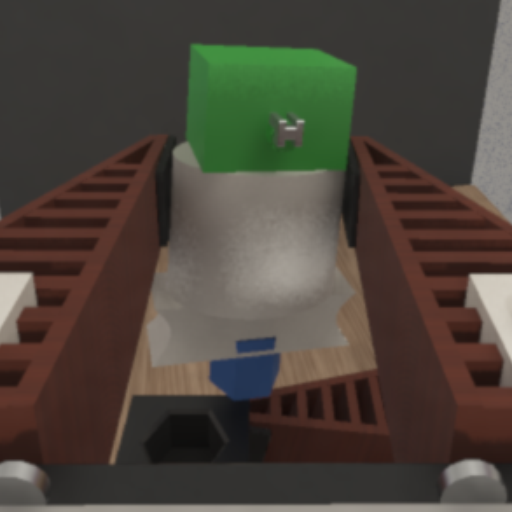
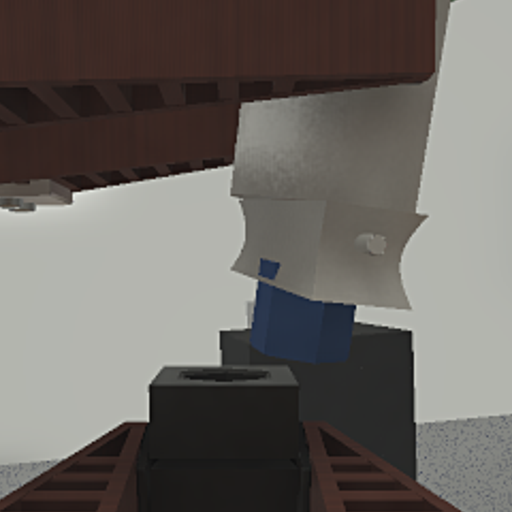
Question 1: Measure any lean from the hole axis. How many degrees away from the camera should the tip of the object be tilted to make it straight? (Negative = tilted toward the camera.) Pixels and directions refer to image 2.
-4°
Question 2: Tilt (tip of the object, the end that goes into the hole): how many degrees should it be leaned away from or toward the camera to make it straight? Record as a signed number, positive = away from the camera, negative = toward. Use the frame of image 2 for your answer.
-4°
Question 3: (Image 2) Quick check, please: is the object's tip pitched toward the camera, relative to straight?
No
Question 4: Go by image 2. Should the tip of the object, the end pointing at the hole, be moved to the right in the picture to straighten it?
Yes
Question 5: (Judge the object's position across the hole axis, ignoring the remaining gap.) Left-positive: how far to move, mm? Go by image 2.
10.8 mm
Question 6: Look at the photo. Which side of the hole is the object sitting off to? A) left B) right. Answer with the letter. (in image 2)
B
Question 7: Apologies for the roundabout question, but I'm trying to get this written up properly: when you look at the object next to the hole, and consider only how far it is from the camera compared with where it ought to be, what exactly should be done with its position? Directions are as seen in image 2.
Move it farther from the camera
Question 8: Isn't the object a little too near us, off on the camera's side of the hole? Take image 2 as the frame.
Yes
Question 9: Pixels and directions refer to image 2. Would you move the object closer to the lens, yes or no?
No
